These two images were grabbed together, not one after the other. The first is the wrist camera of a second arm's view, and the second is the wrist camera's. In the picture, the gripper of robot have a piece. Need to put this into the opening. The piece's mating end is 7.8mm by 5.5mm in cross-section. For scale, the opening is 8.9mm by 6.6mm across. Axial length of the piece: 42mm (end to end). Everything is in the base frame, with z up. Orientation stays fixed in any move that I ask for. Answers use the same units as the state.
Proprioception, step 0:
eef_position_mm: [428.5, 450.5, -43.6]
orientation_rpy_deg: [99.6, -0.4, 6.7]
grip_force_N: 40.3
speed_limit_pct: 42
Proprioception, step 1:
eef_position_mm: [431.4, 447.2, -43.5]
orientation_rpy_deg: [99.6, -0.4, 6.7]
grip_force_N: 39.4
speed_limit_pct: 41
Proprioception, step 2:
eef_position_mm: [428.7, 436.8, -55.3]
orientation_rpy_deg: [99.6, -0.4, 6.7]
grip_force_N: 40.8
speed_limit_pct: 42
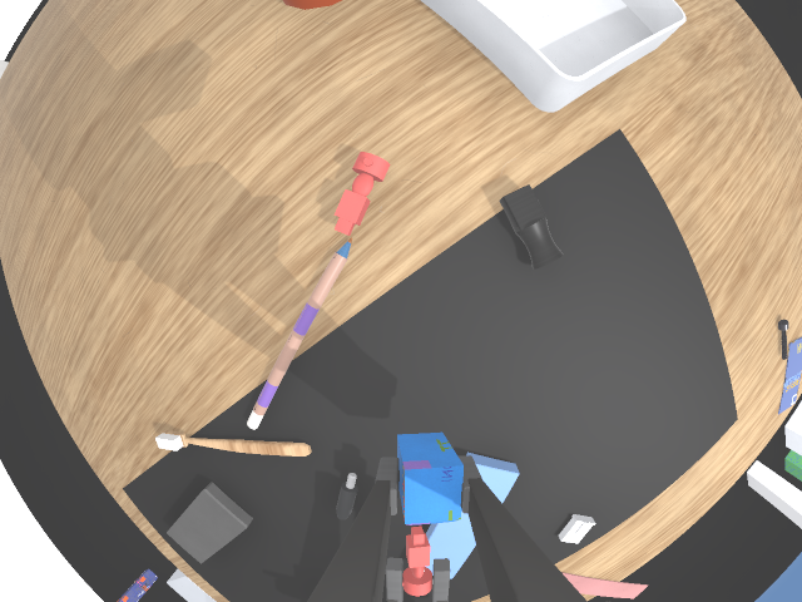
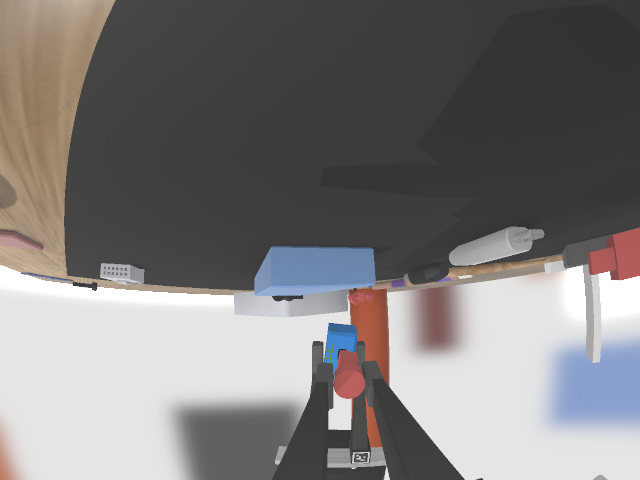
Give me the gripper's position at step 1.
[431.4, 447.2, -43.5]
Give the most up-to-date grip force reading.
40.8 N
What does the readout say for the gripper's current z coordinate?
-55.3 mm
